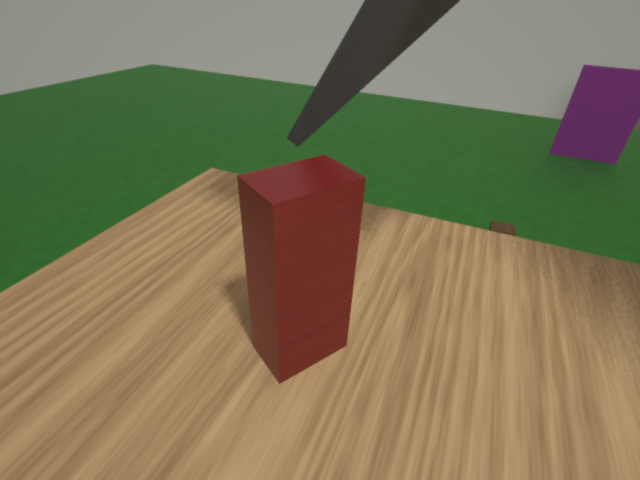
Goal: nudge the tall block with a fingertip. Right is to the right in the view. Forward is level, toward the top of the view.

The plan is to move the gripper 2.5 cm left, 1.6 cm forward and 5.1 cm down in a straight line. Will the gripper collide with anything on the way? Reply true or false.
false
